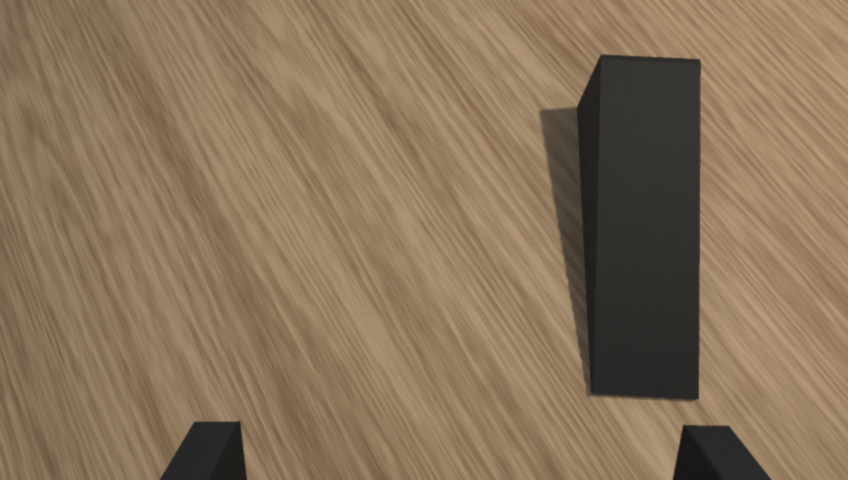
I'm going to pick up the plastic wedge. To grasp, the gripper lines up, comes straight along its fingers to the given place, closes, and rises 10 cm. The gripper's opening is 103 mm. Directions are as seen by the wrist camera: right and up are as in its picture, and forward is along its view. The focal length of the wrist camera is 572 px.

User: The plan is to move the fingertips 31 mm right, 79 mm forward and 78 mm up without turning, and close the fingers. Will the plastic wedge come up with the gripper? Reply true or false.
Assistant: false

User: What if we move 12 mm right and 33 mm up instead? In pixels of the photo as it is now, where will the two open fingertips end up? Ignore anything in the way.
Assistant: [295, 320] and [725, 324]

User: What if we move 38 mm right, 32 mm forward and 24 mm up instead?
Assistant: [409, 337] and [758, 340]
